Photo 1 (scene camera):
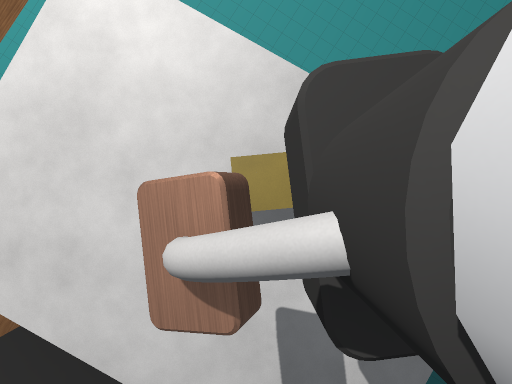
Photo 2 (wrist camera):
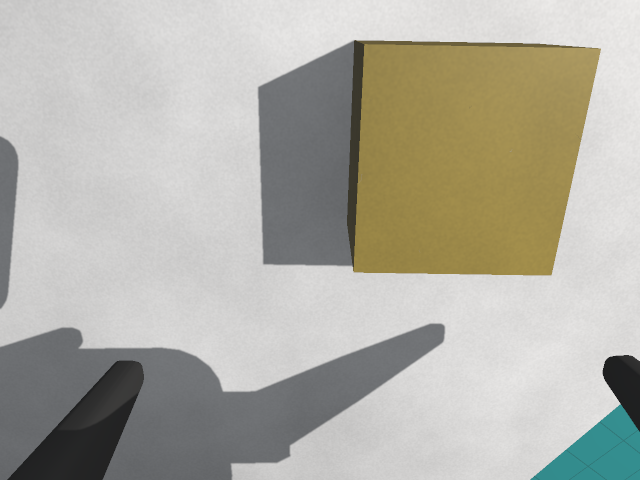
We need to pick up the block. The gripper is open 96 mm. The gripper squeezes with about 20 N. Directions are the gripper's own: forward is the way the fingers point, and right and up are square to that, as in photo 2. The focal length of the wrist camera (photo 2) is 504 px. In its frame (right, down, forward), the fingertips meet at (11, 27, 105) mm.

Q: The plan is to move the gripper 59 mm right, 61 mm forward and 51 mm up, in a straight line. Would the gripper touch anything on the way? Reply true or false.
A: true

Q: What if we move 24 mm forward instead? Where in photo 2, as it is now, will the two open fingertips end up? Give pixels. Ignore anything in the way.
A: (174, 311) and (554, 307)

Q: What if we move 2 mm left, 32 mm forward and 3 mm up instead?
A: (172, 288) and (535, 284)
